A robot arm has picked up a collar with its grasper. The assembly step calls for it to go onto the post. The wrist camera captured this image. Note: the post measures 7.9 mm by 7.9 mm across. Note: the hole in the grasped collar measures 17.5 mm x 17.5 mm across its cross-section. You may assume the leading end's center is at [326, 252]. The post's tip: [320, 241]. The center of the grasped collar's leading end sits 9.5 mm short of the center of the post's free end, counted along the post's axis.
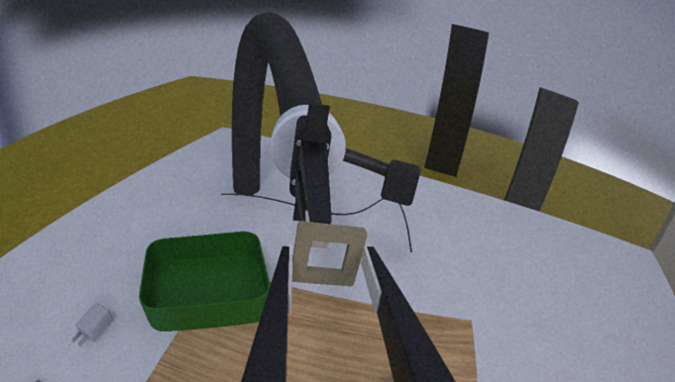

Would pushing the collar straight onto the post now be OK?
Yes. It's lined up and straight, so slide it straight on.

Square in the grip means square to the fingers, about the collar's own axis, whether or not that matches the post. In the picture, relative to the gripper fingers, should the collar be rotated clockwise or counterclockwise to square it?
It should be rotated counterclockwise.

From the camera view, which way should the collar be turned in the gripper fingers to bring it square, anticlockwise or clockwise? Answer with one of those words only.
anticlockwise

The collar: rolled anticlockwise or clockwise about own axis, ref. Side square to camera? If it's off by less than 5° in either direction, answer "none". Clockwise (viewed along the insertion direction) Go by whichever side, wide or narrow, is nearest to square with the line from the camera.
clockwise

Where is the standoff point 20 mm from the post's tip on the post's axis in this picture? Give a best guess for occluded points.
[323, 264]

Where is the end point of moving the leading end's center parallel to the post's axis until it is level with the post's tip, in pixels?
[325, 242]
